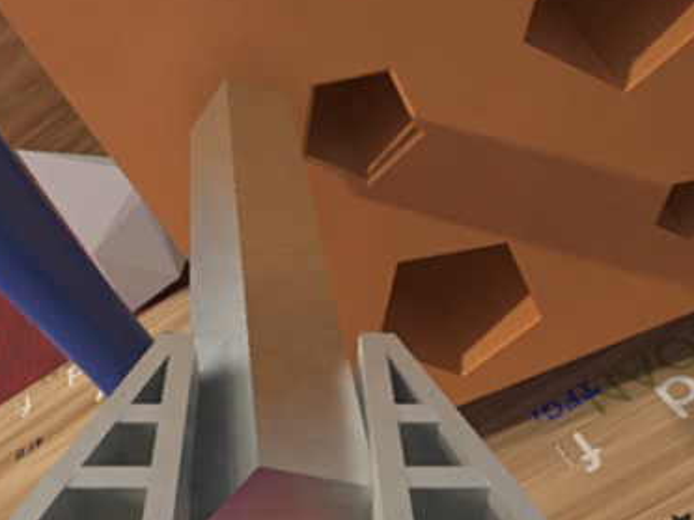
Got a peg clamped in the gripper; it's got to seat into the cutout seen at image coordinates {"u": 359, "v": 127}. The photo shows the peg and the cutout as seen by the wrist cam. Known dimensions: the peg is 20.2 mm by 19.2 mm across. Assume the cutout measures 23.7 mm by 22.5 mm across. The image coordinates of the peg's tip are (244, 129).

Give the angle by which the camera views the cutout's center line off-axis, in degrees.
26°
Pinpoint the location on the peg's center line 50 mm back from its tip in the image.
(260, 261)
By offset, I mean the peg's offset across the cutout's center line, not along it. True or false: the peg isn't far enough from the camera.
True
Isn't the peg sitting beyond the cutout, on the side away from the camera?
No
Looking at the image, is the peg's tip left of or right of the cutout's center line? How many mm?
left, 23 mm
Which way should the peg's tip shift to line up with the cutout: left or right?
right
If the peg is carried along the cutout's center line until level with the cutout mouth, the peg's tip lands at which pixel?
(244, 113)
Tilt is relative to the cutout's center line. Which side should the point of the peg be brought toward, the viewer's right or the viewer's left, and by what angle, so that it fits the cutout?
The viewer's right, 3°
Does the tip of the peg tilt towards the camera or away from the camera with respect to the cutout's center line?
away
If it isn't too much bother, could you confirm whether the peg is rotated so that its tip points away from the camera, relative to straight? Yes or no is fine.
Yes
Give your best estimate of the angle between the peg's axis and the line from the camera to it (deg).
23°
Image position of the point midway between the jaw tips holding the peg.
(277, 380)
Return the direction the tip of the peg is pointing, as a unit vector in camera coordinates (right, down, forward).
[-0.08, -0.64, 0.77]
